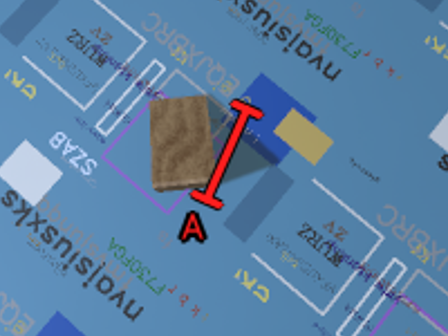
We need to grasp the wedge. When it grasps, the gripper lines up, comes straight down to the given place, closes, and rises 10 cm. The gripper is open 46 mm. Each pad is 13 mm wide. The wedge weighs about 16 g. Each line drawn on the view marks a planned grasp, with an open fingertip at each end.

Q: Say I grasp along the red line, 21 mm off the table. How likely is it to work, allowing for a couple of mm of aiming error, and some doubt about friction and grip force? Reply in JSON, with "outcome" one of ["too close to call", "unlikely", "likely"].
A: {"outcome": "unlikely"}
